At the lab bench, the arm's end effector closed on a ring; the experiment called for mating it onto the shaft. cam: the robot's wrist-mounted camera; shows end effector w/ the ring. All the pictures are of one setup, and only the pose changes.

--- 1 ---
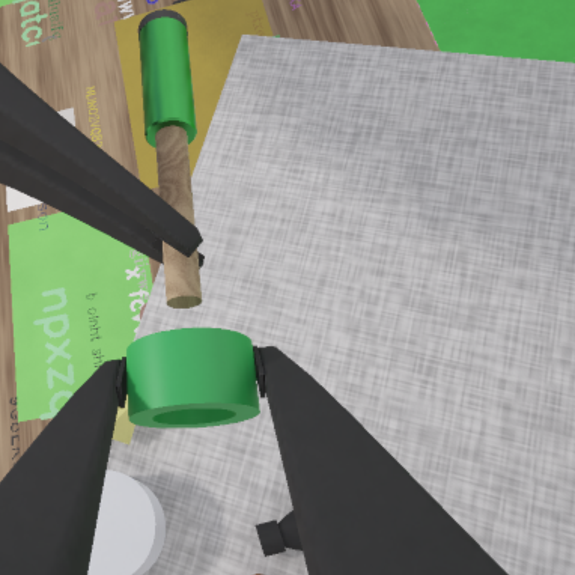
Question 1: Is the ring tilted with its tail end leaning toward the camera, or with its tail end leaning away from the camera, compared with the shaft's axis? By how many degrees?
0.0°

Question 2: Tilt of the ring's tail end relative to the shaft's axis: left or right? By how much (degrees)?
left, 0.3°

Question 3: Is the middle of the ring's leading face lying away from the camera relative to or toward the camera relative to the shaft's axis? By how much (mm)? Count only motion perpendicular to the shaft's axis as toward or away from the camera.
toward, 2.9 mm
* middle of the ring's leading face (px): (188, 347)

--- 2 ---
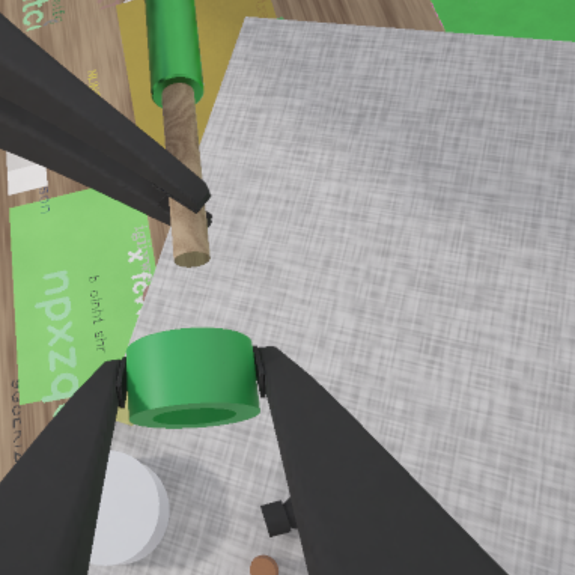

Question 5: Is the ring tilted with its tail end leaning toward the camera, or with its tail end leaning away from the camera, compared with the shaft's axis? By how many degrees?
toward, 0.1°

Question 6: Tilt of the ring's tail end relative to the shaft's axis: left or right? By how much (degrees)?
0.0°

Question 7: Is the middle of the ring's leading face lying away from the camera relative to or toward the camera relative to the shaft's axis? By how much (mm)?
away, 4.5 mm
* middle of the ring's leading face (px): (188, 347)

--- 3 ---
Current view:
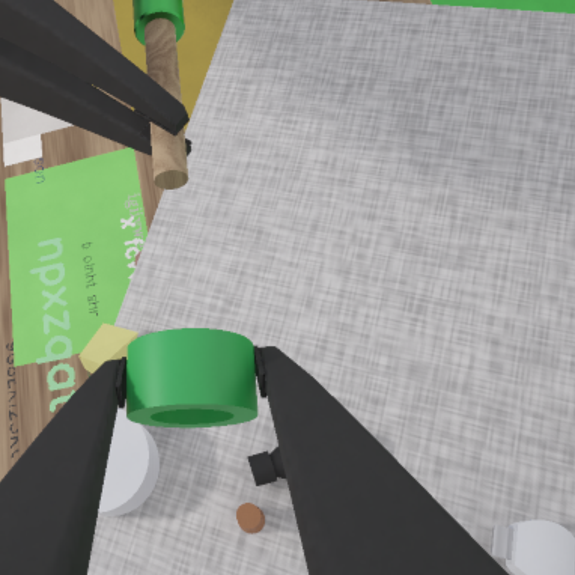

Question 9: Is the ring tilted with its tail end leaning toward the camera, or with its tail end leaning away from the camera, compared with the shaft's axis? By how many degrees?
away, 0.1°

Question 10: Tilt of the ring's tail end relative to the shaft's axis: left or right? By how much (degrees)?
left, 2.7°

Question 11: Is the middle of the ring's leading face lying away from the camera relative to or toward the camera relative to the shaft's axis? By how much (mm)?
away, 5.1 mm
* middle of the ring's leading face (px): (189, 347)

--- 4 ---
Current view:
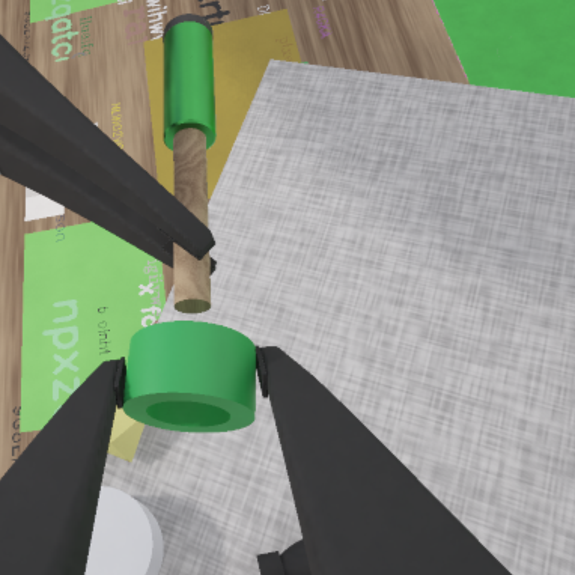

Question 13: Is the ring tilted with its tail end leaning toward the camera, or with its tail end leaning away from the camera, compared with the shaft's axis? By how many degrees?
toward, 3.4°

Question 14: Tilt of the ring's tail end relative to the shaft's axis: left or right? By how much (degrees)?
left, 4.1°

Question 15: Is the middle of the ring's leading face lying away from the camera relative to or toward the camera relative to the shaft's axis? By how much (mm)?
away, 2.9 mm
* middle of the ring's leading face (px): (192, 347)

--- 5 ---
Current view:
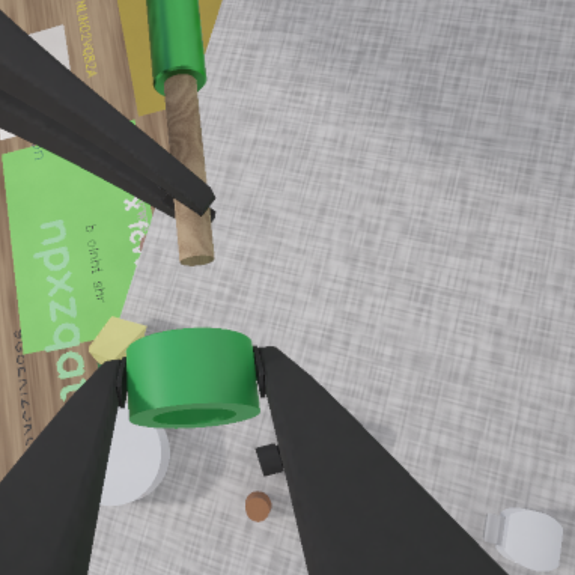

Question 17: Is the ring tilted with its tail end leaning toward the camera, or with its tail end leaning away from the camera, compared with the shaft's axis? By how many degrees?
toward, 8.5°

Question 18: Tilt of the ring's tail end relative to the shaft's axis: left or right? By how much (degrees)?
left, 0.4°

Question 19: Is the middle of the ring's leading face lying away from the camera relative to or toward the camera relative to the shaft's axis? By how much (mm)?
toward, 4.8 mm
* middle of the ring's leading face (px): (188, 347)

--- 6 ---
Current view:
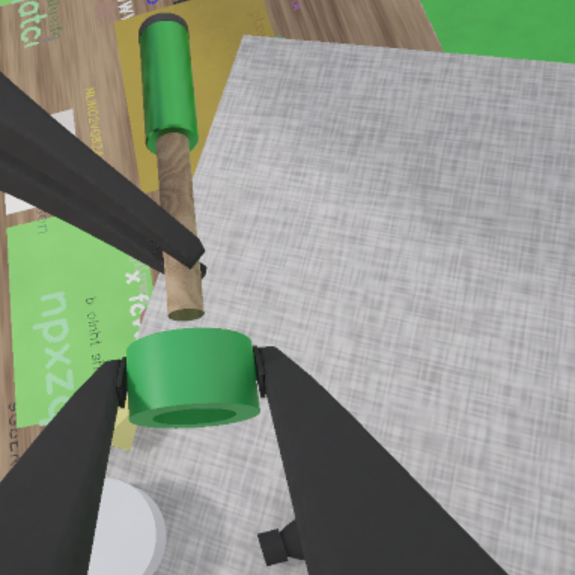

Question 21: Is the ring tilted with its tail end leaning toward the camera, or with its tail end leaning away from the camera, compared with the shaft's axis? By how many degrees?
0.0°

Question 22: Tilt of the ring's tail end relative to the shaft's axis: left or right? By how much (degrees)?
0.0°

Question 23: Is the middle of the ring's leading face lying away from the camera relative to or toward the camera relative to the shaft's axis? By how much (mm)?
0.0 mm
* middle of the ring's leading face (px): (188, 347)

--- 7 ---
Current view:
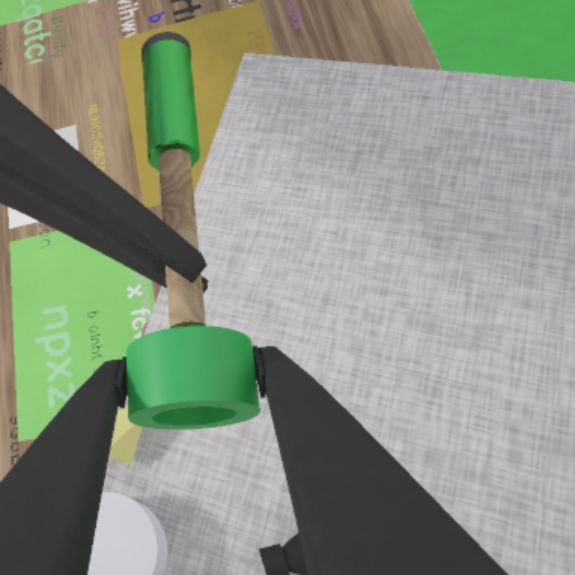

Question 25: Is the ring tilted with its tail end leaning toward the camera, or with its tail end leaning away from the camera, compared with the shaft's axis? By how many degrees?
toward, 0.2°

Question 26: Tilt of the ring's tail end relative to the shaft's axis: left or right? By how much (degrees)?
left, 0.2°

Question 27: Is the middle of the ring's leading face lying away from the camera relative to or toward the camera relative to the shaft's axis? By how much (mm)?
toward, 2.6 mm
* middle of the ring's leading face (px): (188, 347)

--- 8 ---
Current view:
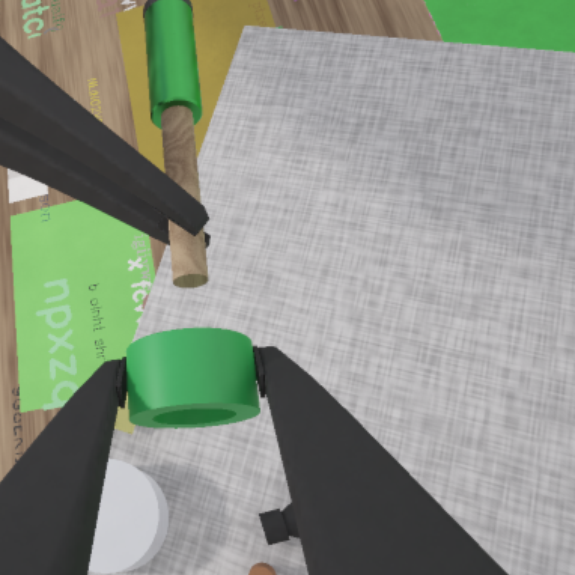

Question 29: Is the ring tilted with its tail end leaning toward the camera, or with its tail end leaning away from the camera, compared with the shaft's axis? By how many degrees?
0.0°

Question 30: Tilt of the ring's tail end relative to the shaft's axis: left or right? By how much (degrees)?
0.0°

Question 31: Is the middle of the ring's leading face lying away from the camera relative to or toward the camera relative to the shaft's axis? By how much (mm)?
toward, 0.5 mm
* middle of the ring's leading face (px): (188, 347)
